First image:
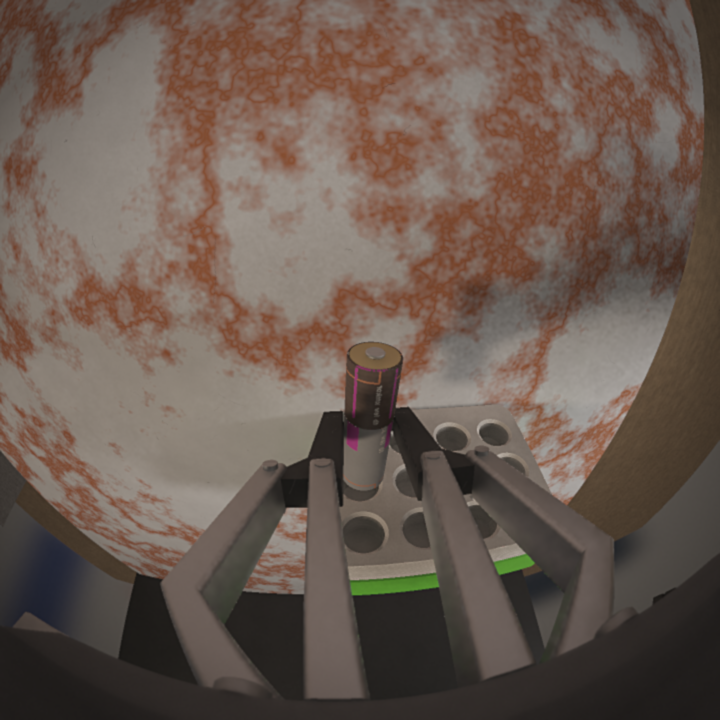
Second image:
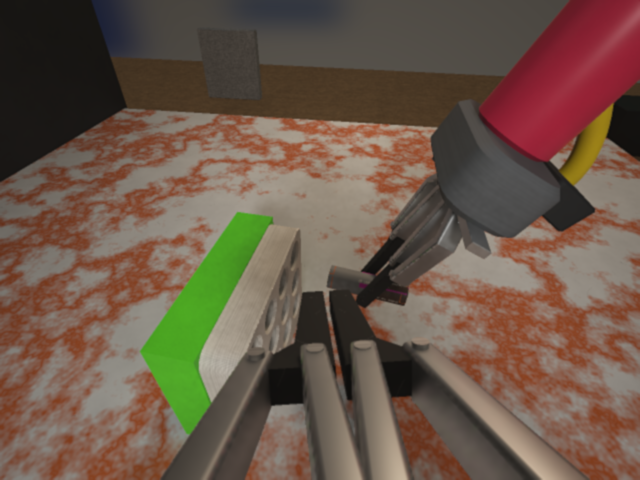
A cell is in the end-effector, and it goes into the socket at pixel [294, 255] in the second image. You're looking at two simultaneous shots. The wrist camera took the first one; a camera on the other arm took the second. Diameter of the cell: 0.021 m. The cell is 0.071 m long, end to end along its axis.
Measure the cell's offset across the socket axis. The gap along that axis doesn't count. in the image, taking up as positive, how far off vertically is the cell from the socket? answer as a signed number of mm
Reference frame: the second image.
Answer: -13 mm
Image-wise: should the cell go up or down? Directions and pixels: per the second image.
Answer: Up
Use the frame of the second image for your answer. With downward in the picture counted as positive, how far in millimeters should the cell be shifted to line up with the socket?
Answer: -13 mm
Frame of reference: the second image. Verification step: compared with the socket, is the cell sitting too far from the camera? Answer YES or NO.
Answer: YES
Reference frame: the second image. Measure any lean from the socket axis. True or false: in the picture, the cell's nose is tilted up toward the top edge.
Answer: True
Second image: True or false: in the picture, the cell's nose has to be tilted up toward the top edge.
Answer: False
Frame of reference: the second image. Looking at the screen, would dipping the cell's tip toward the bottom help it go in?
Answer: Yes
